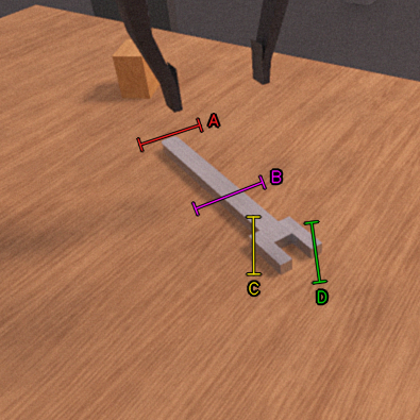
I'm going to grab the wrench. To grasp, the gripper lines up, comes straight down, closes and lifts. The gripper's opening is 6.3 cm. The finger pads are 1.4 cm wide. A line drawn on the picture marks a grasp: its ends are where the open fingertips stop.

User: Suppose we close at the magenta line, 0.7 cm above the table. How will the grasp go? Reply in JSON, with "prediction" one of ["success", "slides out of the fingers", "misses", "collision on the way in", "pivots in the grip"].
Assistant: {"prediction": "success"}
